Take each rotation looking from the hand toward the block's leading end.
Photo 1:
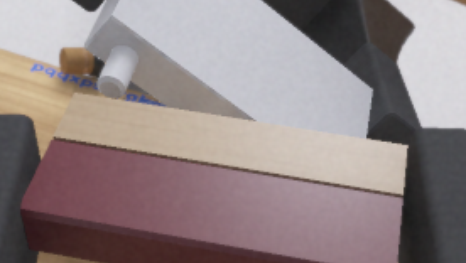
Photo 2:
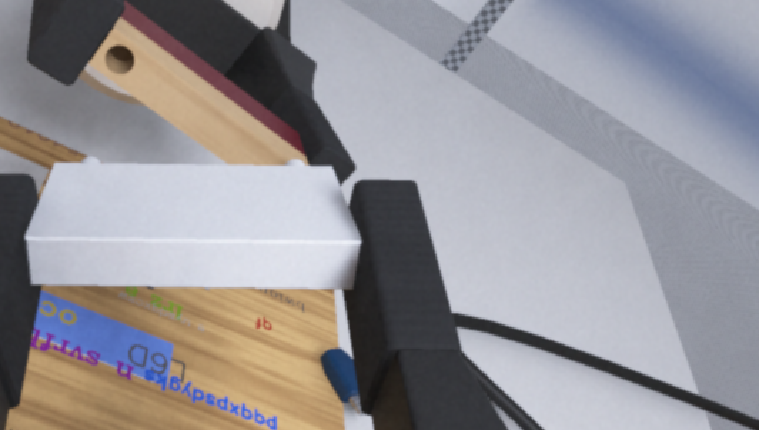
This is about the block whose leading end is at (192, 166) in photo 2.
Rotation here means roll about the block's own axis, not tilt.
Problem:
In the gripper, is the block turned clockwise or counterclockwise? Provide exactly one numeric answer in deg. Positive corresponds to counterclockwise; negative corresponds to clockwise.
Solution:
0
